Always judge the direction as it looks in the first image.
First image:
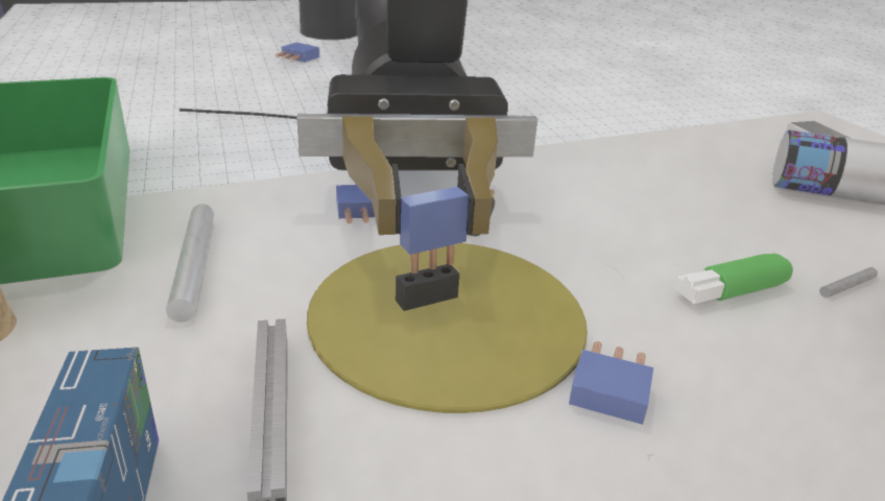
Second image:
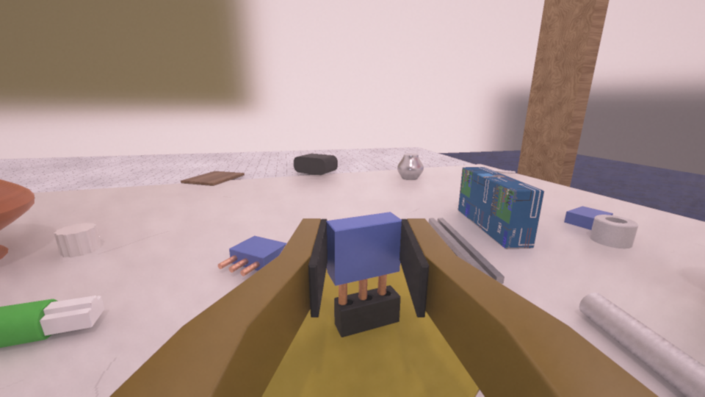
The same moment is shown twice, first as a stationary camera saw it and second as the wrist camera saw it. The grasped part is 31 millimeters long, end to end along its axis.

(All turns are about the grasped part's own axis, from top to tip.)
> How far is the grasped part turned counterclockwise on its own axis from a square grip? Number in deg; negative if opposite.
22

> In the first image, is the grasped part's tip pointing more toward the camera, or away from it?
away
